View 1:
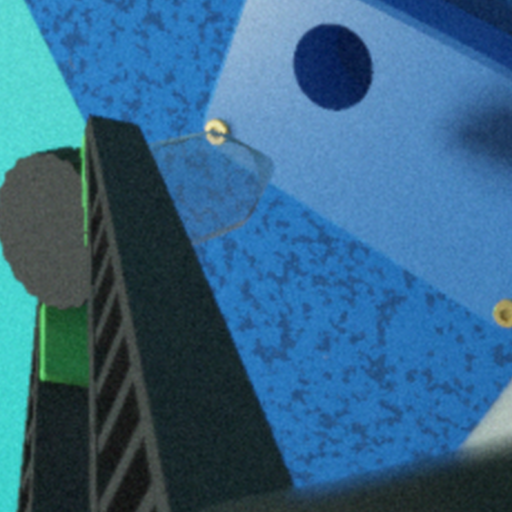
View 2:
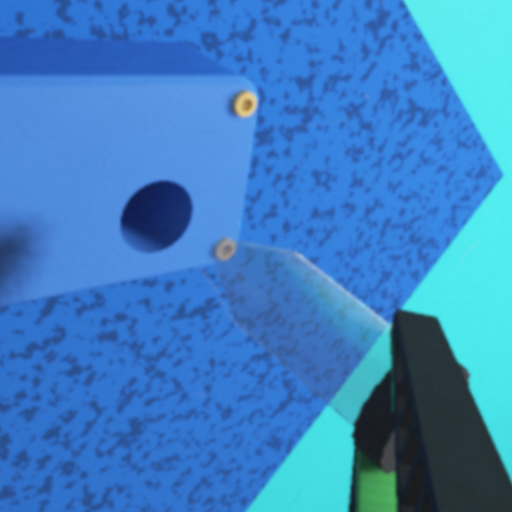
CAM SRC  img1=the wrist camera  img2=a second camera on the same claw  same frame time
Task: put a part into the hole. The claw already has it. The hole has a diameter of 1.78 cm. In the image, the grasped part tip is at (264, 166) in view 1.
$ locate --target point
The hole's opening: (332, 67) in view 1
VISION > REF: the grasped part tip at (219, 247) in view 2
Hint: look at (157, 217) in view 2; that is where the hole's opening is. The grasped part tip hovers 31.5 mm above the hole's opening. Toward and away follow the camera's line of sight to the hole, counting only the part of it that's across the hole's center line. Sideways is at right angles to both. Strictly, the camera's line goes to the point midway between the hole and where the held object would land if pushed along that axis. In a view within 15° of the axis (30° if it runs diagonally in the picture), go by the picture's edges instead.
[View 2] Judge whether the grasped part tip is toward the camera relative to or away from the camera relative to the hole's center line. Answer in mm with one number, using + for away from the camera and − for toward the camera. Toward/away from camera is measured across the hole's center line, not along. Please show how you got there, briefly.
View 2: leading end at (219, 247), hole at (157, 217)
View 1: leading end at (264, 166), hole at (332, 67)
Let g be the gap along the axis, d the offset away from view 2's camera, and s the offset downward in view 2
s ≈ -3.5 mm
In view 2 it looks 11.8 mm out along the axis: 0.64 g + 0.77 d + 0.01 s = 11.8
In view 1 it looks 10.5 mm across the axis (down is positive): -1.0 d + 0.05 s = 10.5
Solving: g = 31.3 mm, d = -10.7 mm
So: -10.7

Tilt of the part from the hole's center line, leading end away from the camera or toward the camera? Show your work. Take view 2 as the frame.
Leading end at (219, 247)
30 mm back along its center line: (329, 339)
If it were straight, that would be at (320, 332)
The difference has a component of 12.9 px away from the camera
At about 3.45 px/mm, that's 12.9 / 3.45 = 3.7 mm
Its rear end leans asin(3.7 / 30) = 7° that way, so its leading end points toward the camera
So: Toward
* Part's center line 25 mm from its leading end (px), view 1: (177, 193)
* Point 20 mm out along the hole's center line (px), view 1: (287, 88)
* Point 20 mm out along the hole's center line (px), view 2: (206, 259)
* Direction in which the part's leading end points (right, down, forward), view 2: [-0.70, -0.55, 0.45]
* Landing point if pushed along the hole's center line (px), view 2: (137, 178)
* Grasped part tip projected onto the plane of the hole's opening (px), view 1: (337, 122)

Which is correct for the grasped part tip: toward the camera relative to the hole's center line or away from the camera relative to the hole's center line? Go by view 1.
Away

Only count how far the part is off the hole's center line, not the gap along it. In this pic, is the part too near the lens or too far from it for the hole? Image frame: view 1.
Too far
